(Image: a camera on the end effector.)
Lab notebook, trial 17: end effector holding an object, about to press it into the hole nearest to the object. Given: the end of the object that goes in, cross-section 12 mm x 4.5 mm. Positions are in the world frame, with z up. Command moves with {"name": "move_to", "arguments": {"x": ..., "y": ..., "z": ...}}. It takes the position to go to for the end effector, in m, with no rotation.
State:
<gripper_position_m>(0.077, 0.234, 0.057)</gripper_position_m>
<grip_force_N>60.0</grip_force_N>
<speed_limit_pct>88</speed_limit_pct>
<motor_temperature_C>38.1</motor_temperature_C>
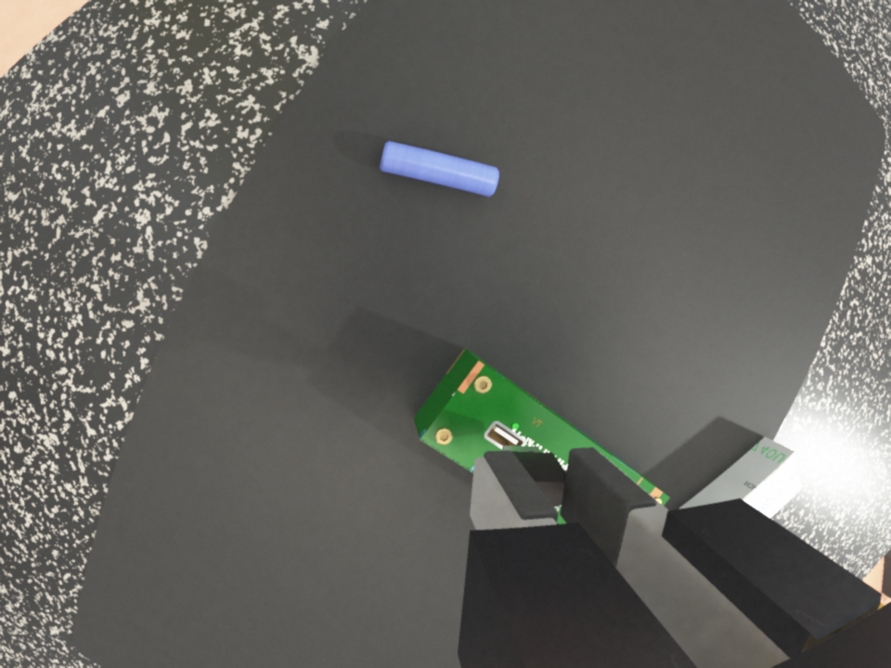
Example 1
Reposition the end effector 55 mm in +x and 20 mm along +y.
{"name": "move_to", "arguments": {"x": 0.132, "y": 0.254, "z": 0.057}}

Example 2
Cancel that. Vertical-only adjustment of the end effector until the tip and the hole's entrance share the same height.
{"name": "move_to", "arguments": {"x": 0.077, "y": 0.234, "z": 0.048}}
